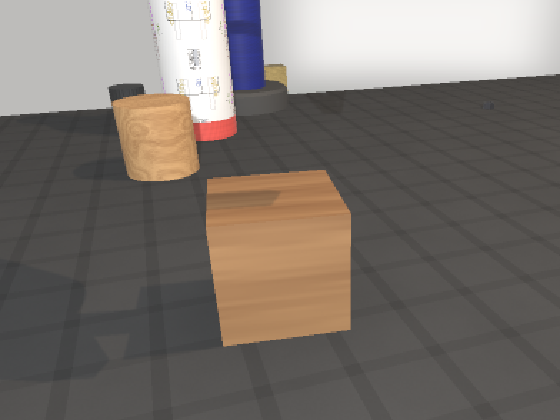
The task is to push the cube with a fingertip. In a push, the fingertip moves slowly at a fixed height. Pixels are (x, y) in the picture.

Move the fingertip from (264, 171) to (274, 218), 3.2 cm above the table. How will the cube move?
It slides along with almost no turn.
